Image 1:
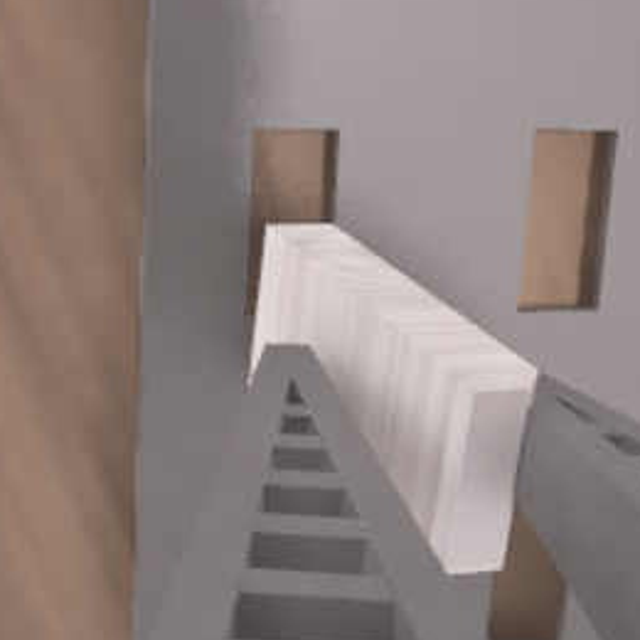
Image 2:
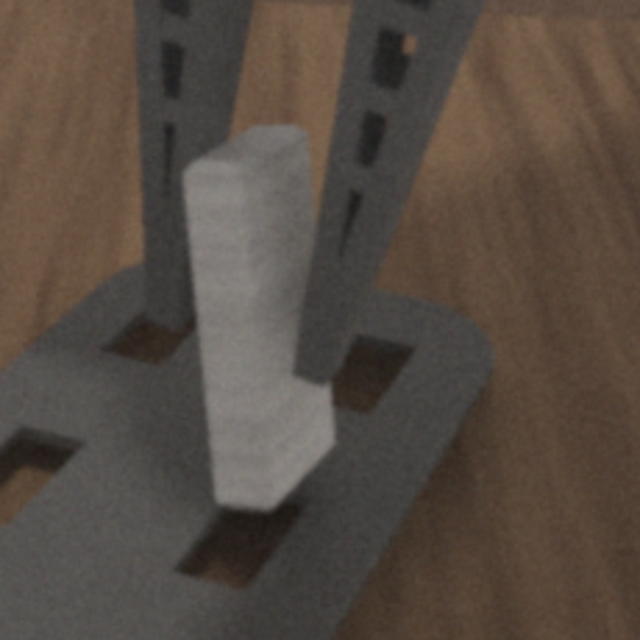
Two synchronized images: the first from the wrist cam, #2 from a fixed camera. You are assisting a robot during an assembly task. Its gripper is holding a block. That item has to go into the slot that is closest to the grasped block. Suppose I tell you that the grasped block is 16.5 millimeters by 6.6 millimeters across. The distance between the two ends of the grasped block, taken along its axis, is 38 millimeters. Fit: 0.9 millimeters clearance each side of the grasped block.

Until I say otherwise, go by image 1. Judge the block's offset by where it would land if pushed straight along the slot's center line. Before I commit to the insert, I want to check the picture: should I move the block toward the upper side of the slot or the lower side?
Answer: Move it toward the upper side in the picture.
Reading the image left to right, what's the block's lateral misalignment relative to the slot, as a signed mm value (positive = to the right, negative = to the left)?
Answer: -0.9 mm
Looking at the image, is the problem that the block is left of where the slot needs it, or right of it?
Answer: It's left of it.
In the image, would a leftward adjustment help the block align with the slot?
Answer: No
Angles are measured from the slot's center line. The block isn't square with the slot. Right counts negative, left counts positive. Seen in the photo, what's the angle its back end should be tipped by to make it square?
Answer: 11°
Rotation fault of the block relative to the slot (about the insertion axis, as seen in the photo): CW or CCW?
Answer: CW
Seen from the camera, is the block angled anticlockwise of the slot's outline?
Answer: No
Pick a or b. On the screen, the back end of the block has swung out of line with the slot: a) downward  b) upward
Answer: a
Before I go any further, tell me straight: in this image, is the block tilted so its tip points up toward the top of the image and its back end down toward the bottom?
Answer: Yes
